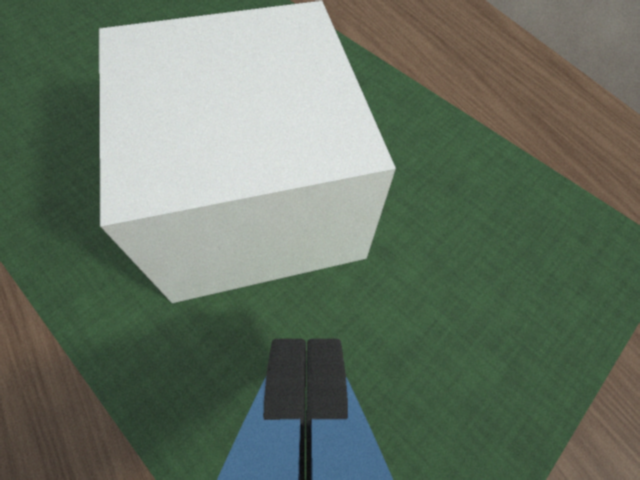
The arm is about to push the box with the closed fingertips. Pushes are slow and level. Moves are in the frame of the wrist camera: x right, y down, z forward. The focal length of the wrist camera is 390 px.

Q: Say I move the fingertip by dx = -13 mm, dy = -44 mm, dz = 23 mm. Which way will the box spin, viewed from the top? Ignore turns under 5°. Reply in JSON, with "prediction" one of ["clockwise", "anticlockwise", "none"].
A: {"prediction": "none"}

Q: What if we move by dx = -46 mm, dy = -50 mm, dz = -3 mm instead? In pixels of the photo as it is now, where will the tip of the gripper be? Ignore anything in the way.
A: (144, 194)

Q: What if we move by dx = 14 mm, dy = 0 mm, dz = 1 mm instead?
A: (354, 365)

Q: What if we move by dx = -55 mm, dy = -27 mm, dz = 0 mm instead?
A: (118, 275)

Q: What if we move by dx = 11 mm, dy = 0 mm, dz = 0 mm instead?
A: (344, 367)

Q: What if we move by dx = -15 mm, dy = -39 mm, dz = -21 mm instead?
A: (240, 231)

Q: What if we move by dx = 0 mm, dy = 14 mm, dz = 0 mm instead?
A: (306, 413)

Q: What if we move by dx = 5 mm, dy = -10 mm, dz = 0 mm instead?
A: (324, 331)
